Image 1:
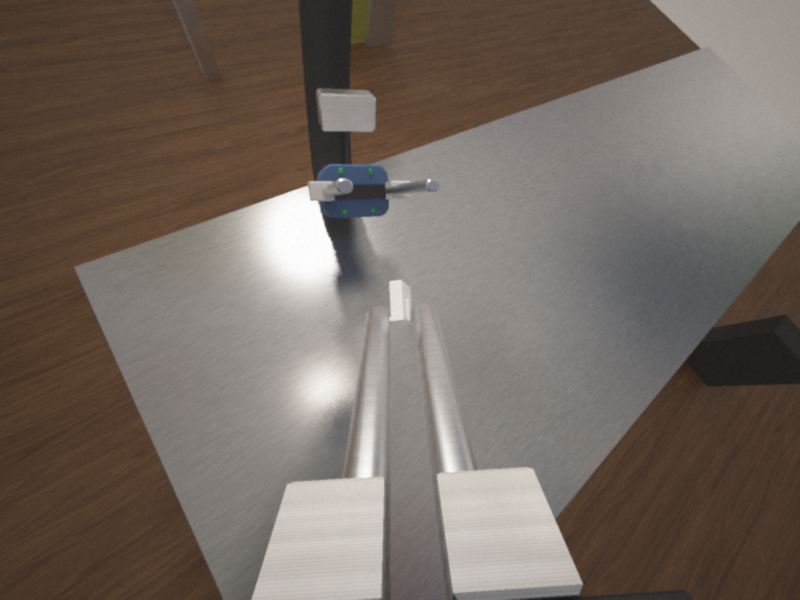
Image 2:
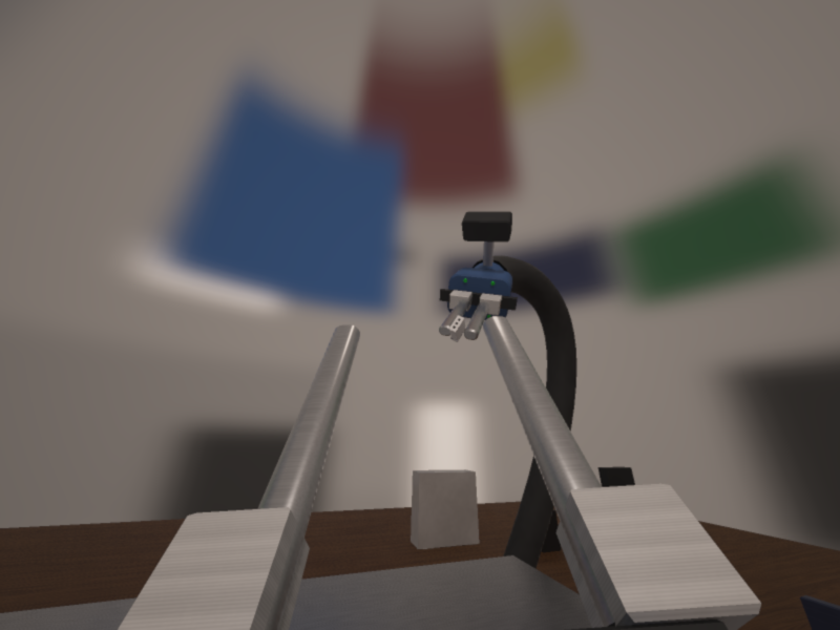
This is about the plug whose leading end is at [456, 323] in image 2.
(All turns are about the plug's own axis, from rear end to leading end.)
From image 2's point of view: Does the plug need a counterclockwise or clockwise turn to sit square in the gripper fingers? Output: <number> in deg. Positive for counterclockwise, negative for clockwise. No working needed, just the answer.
19
